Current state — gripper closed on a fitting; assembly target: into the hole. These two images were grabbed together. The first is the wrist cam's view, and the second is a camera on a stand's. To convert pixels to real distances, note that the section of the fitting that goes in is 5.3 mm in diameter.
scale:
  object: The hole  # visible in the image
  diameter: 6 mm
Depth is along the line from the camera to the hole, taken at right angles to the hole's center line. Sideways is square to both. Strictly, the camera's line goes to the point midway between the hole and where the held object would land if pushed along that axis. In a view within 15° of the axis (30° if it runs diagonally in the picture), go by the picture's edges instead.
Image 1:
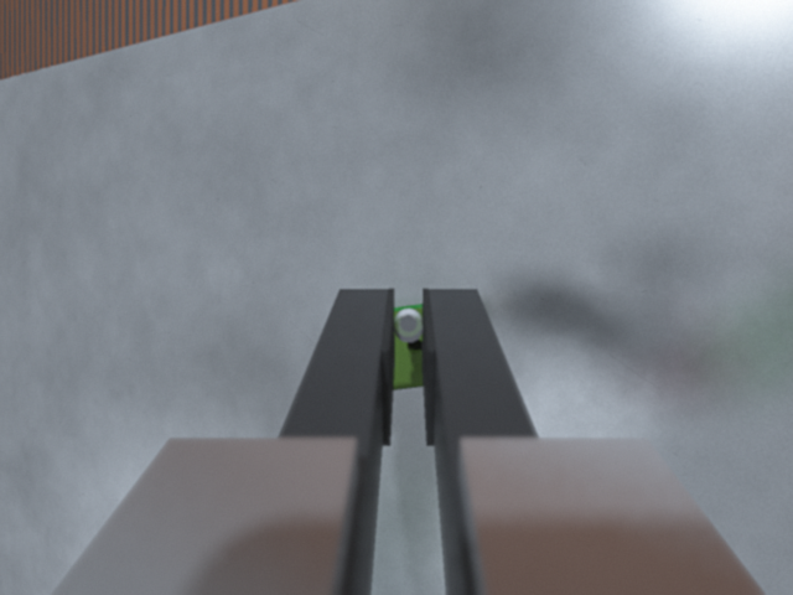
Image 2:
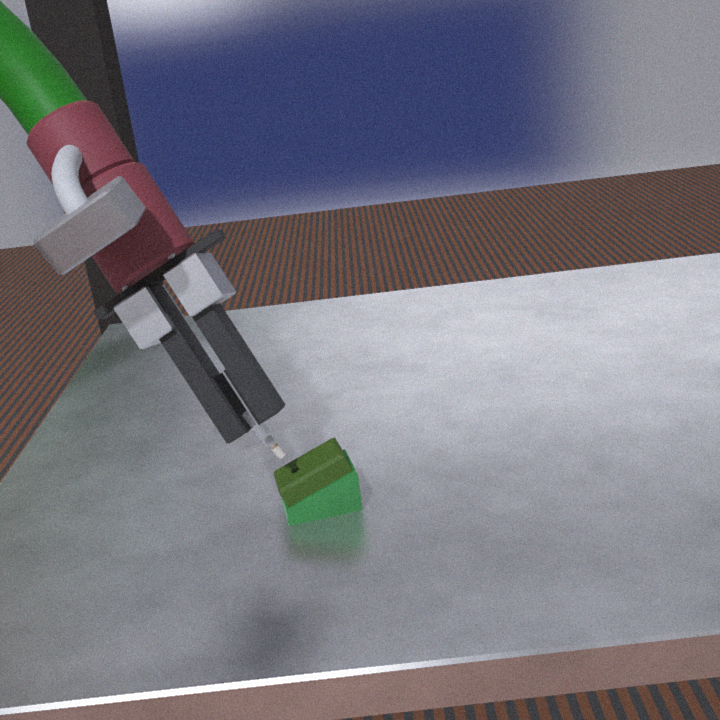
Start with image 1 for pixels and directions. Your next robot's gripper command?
Tilt the fitting's rear end 6.0° to the left, pivoting on its tip. Move the fitting 10.3 mm toward the bottom of the picture. Then guide it straight in.

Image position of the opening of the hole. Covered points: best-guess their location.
x=414, y=345

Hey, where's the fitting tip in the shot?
x=408, y=320

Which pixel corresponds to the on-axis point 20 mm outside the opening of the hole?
x=409, y=351

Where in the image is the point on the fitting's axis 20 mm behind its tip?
x=408, y=324

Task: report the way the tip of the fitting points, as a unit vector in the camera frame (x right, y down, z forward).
[0.00, 0.02, 1.00]

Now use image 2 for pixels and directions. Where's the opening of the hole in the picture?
x=295, y=470

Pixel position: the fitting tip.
x=282, y=455

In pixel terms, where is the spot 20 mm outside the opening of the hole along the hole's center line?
x=280, y=446

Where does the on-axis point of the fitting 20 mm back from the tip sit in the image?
x=263, y=432

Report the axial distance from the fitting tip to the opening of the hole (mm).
18.6

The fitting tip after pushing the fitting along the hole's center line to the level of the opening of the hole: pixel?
x=296, y=478

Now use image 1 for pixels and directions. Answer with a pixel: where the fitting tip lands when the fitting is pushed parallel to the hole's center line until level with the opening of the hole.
x=413, y=318

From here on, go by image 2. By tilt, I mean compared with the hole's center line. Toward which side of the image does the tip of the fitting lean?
Right

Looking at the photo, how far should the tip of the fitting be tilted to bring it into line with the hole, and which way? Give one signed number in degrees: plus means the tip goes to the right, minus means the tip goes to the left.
-5.7°
